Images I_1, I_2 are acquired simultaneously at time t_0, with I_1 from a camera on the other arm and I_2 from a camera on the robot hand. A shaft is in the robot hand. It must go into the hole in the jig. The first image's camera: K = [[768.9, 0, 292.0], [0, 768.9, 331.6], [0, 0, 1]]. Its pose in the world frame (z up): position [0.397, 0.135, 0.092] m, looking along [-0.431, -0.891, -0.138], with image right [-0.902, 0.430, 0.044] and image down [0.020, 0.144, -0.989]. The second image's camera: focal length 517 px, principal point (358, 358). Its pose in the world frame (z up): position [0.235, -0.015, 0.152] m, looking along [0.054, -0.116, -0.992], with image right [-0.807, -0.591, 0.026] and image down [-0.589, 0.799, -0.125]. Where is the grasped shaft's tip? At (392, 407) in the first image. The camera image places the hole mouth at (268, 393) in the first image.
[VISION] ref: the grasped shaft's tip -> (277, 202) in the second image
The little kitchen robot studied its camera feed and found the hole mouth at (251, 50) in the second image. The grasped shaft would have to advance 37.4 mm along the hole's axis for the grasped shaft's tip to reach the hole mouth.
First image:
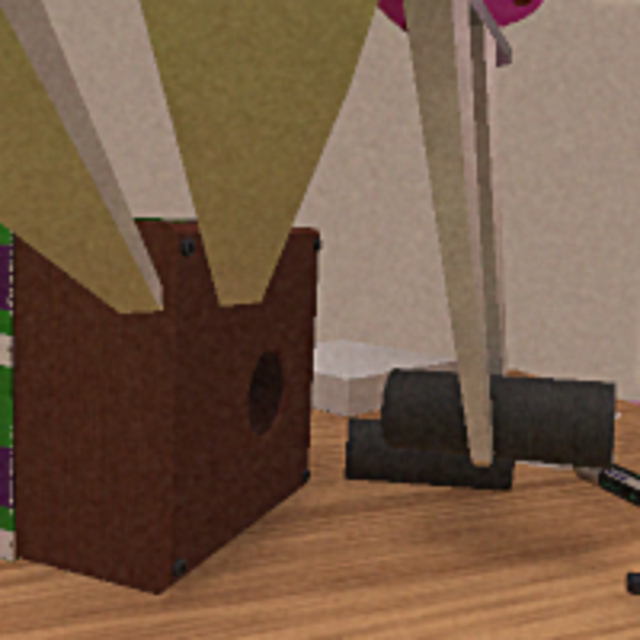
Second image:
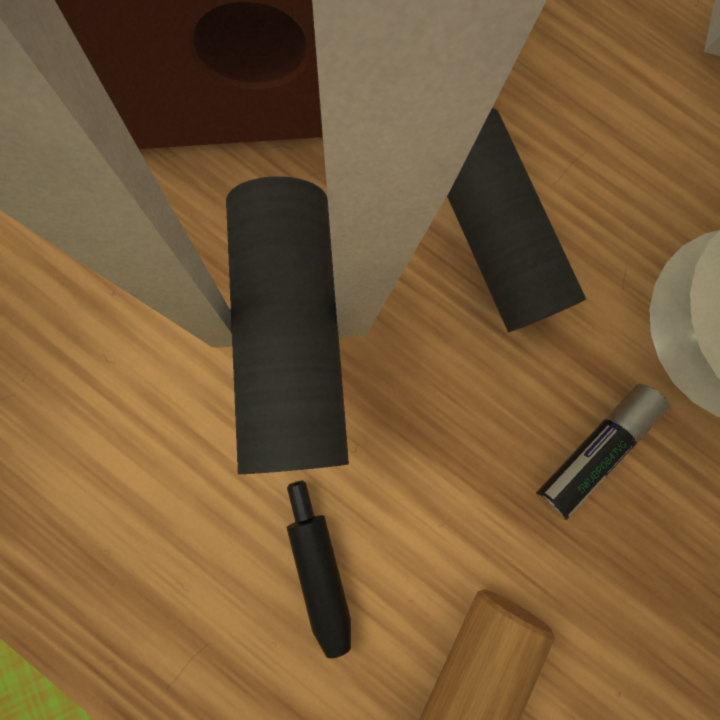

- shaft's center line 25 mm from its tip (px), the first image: (481, 415)
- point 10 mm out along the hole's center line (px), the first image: (299, 397)
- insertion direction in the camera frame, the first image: [-0.92, -0.10, 0.39]
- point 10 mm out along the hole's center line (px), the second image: (254, 90)
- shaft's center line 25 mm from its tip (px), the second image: (284, 310)
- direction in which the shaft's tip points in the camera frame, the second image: [-0.09, -0.98, 0.18]
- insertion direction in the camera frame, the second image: [-0.08, -0.99, 0.12]
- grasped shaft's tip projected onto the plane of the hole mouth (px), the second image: (267, 49)
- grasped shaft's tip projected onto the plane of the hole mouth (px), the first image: (273, 391)

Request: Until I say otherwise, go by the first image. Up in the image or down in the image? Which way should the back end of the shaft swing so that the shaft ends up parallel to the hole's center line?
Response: down

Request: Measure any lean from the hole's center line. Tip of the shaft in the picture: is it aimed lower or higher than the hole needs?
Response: lower

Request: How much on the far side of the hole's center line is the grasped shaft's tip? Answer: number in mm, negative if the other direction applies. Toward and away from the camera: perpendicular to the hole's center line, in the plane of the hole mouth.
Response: 4

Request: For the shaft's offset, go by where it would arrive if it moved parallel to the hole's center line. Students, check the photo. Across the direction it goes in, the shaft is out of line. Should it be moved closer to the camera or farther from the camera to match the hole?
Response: Closer
